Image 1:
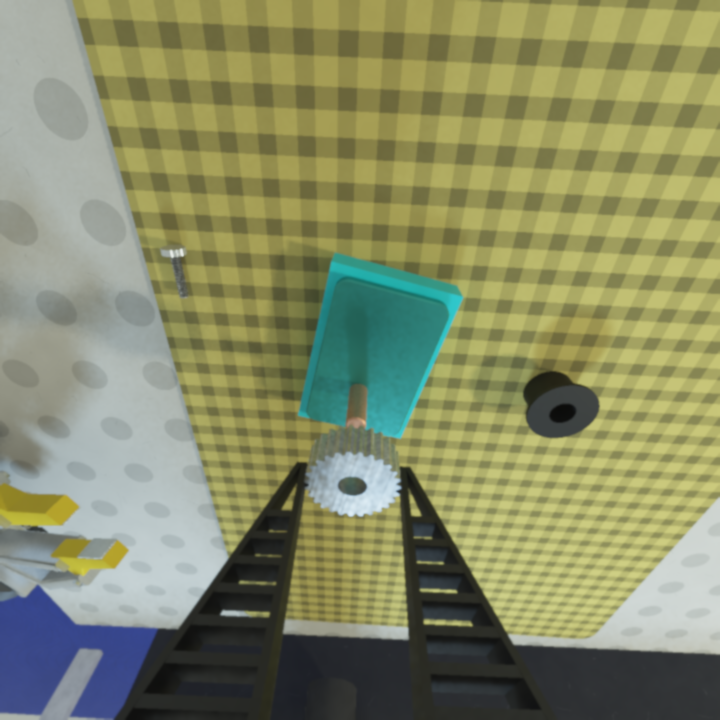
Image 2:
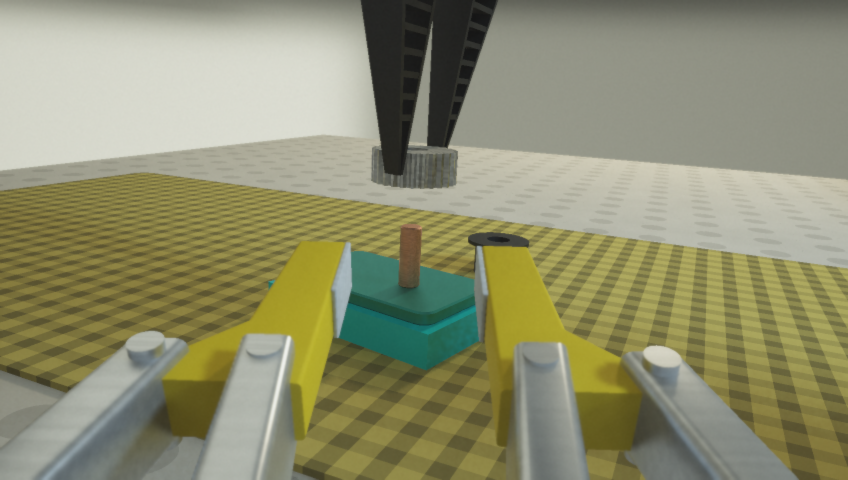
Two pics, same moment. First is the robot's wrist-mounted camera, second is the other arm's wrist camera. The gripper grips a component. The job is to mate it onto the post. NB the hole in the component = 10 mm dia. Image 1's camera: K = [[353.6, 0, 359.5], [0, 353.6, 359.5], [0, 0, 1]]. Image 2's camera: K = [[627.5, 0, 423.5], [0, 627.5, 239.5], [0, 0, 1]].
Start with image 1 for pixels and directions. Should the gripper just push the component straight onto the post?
Yes. It's lined up and straight, so push it straight on.
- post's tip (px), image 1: (355, 426)
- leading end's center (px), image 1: (354, 458)
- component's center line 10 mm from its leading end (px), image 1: (352, 480)
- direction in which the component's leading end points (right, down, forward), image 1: [0.04, -0.53, 0.85]
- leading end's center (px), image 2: (413, 181)
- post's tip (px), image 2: (411, 225)
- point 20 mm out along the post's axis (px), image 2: (413, 174)
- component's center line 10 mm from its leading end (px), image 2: (414, 155)
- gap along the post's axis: 17.1 mm
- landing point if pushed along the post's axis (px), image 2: (411, 225)
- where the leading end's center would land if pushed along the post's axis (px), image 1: (356, 426)

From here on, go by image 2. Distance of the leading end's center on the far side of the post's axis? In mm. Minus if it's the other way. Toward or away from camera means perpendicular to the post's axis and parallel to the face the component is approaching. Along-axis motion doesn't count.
+0.4
